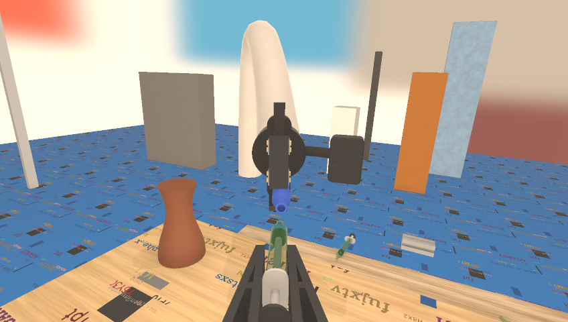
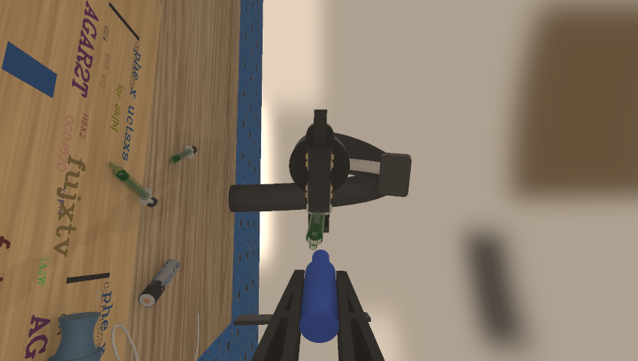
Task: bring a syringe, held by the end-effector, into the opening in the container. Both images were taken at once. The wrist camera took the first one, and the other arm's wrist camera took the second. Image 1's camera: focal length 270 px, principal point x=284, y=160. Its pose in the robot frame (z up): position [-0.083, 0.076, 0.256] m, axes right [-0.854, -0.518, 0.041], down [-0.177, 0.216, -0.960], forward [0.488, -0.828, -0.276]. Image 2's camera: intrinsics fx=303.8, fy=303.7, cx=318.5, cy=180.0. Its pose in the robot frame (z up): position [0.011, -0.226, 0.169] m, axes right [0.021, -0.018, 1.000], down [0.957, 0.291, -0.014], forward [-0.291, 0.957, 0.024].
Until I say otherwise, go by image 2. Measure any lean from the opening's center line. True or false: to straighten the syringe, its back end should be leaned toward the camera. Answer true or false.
true
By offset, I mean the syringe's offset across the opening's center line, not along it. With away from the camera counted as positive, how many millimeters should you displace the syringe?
-1 mm
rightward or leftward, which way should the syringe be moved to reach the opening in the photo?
rightward
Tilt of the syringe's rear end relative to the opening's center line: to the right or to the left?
right
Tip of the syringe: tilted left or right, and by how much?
Left by 2.0°
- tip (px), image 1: x=279, y=222
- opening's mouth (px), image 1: x=281, y=208
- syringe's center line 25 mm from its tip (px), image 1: x=278, y=241
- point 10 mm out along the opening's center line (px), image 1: x=281, y=214
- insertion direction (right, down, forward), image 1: [-0.01, -0.24, 0.97]
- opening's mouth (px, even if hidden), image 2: x=320, y=256
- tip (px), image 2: x=313, y=247
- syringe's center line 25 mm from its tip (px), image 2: x=315, y=229
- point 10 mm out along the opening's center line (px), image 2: x=320, y=247
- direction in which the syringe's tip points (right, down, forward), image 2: [-0.05, 0.23, -0.97]
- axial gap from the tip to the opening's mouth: 12 mm
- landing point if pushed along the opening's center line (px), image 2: x=312, y=258
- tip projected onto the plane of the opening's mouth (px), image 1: x=279, y=214
